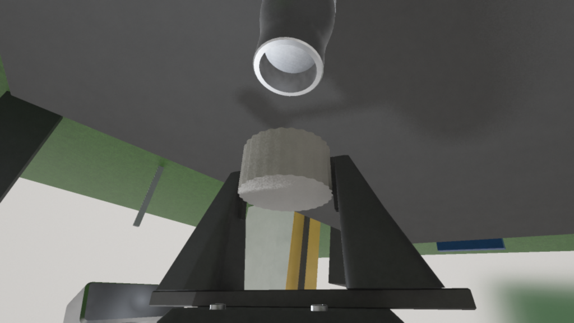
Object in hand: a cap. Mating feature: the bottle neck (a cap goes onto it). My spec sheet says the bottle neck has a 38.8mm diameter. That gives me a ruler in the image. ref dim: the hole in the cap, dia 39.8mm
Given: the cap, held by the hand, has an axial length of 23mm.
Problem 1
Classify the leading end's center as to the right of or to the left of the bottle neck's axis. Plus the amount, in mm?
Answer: right, 6.7 mm

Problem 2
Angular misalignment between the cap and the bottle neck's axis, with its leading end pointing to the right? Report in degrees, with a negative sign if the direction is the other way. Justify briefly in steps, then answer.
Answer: Leading end at (286, 154)
20 mm back along its center line: (285, 189)
If it were straight, that would be at (281, 189)
The difference has a component of 4.0 px to the right
At about 2.1 px/mm, that's 4.0 / 2.1 = 1.9 mm
Its tail end leans asin(1.9 / 20) = 5° that way, so its leading end points to the left
Final answer: -5

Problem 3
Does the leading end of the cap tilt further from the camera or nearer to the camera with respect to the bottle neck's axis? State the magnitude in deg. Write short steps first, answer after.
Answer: If it were straight, the cap would be seen about 59° from end-on
It's seen about 58° from end-on
Its tail end leans 59 - 58 = 1° nearer to the camera, so its leading end points further from the camera
Final answer: further, 1 degree

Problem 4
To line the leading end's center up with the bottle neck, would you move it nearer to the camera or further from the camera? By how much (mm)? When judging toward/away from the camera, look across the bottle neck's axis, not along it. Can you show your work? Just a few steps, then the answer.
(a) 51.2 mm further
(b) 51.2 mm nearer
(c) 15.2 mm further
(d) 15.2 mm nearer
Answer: Leading end at (286, 154), bottle neck at (287, 71)
Gap along the axis ≈ 42.9 mm
Pushed straight on, it lands at (295, 93)
Its miss has a component of 20.4 px further from the camera
Scale that way ≈ 1.34 px/mm
Offset = 20.4 / 1.34 = 15.2 mm
Final answer: d
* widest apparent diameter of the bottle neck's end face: 69 px
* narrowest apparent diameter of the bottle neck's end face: 55 px
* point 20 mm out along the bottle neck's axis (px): (282, 98)
